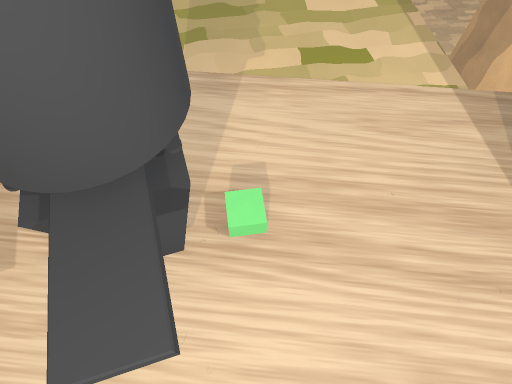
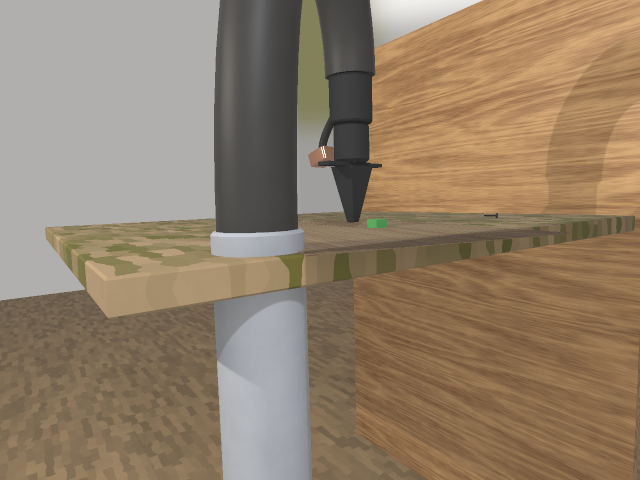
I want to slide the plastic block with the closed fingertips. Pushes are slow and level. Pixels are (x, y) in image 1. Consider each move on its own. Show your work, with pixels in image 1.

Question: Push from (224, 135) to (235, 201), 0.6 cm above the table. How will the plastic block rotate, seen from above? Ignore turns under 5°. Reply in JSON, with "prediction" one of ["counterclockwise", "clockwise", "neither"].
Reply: Center of mass: (245, 212)
Looking along the push, its line passes 0.5 cm right of the center of mass.
Pushing on the right turns it counterclockwise.
Answer: {"prediction": "counterclockwise"}

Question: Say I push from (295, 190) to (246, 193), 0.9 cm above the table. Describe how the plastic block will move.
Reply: Center of mass: (245, 212)
Looking along the push, its line passes 1.1 cm right of the center of mass.
Pushing on the right turns it counterclockwise.
Answer: It slides, and turns counterclockwise by about 35° (seen from above).
